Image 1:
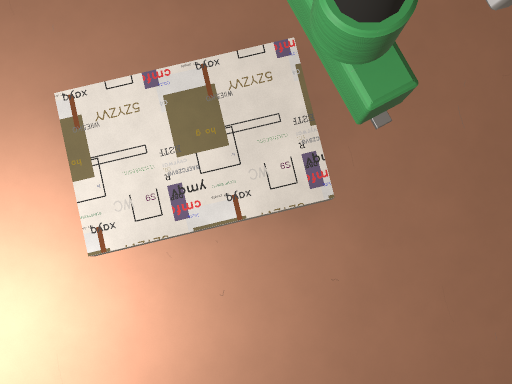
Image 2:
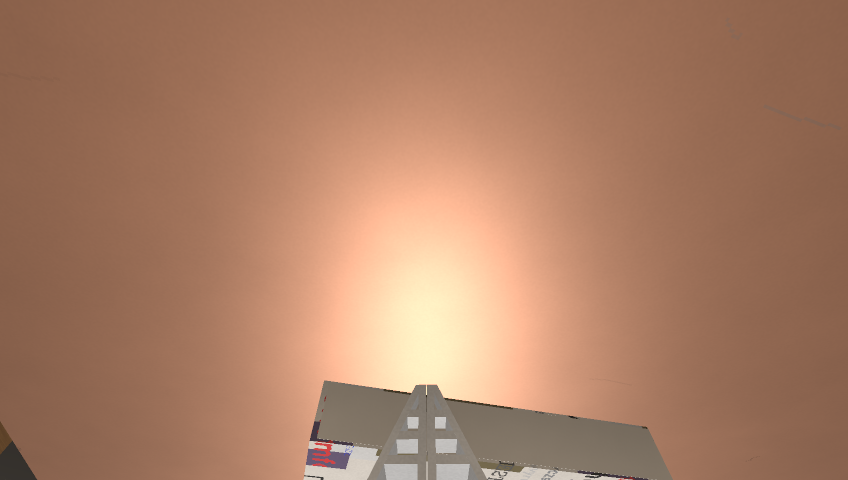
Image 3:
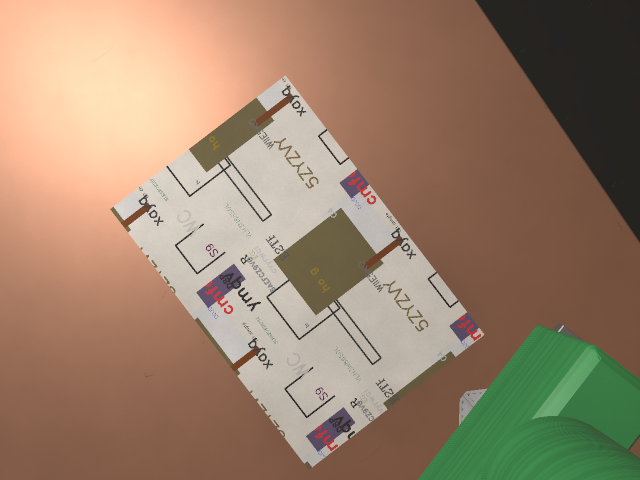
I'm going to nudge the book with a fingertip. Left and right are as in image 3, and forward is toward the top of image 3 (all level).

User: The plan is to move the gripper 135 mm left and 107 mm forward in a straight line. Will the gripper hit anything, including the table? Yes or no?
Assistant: Yes
